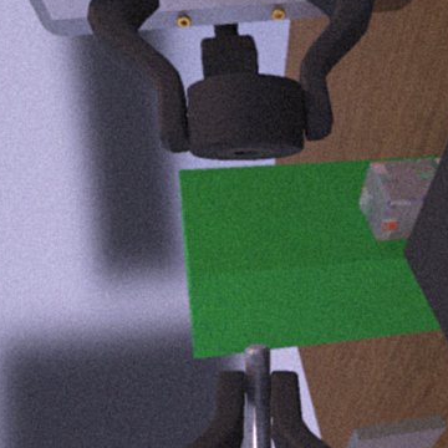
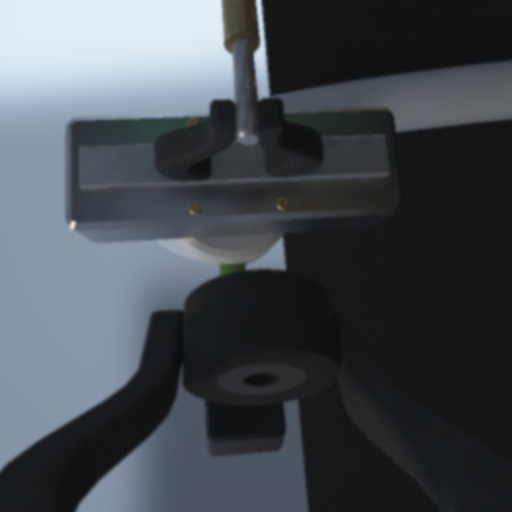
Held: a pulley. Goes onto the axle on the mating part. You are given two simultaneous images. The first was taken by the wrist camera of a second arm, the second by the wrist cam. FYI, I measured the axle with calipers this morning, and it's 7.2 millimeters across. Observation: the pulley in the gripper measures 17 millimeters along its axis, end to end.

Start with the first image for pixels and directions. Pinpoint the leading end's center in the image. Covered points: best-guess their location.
(246,153)
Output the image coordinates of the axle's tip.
(257,346)
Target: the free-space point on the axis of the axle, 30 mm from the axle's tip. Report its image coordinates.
(255,238)
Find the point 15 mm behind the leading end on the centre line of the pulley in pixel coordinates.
(245,100)
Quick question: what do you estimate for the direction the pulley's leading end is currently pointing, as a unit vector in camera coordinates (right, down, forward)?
[0.03, 1.00, 0.04]
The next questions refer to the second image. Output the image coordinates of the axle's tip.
(249,139)
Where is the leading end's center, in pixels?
(256,302)
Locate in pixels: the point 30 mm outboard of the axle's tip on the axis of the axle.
(256,230)
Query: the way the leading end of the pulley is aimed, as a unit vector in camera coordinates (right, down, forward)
[-0.06, -0.79, 0.61]
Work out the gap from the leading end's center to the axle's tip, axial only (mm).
54.0 mm
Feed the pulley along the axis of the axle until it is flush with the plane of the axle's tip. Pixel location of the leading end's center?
(243,119)
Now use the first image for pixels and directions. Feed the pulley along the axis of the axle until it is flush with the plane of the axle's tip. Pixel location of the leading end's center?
(250,337)
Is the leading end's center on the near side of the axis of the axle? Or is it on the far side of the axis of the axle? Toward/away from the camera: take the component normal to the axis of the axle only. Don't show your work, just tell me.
Far side
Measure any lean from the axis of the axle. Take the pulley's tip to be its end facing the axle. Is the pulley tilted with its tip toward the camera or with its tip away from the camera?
It's tilted 2.8° with its tip toward the camera.
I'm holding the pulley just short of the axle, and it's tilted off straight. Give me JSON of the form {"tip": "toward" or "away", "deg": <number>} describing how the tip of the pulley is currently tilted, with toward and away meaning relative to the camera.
{"tip": "toward", "deg": 2.8}
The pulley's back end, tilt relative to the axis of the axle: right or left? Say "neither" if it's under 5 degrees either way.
neither
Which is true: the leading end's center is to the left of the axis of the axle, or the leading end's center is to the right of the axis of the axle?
Left
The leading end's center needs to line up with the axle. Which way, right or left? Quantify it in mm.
Right, 1.9 mm
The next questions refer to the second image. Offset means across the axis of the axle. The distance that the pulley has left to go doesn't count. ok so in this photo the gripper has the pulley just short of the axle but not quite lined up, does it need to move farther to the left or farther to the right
farther to the right
